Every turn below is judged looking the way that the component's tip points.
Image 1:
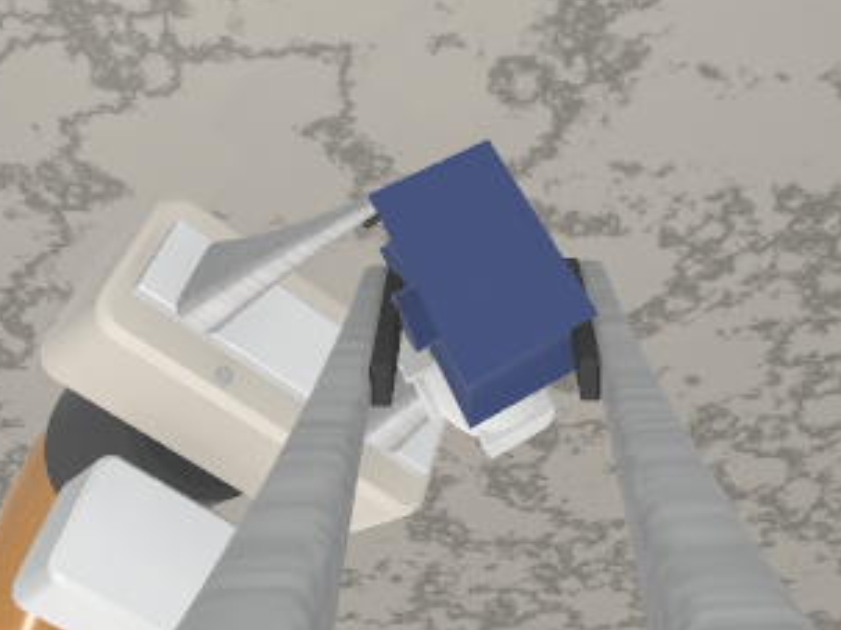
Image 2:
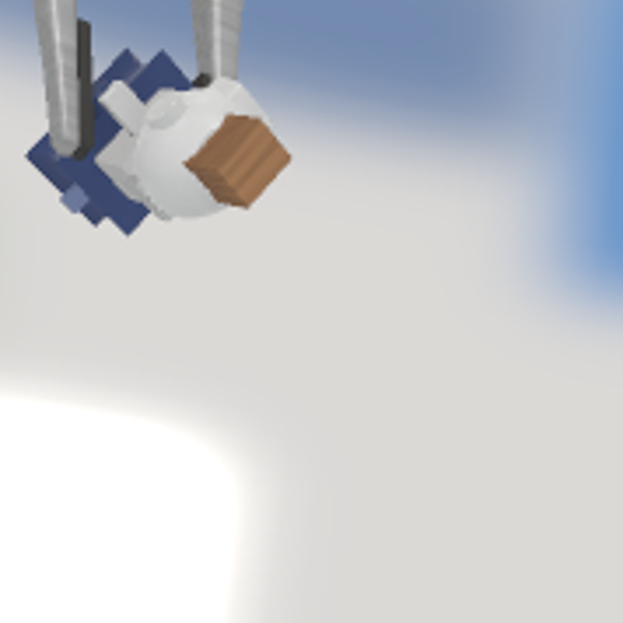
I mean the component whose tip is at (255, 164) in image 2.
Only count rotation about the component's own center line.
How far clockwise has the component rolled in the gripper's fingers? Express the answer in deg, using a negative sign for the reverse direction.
-27
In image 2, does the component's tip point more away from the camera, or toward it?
toward
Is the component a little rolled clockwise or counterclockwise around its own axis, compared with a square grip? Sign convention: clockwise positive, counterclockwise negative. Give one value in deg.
-27
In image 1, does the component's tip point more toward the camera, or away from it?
away
